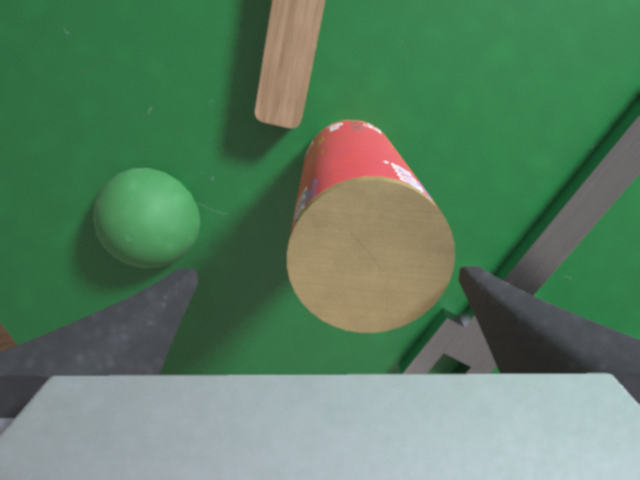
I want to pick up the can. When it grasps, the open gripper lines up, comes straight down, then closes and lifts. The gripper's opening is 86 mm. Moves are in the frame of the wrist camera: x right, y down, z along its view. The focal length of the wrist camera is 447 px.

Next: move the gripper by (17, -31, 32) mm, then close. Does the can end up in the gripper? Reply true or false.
true

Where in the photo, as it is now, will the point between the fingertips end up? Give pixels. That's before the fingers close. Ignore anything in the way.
(367, 190)

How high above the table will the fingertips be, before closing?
89 mm
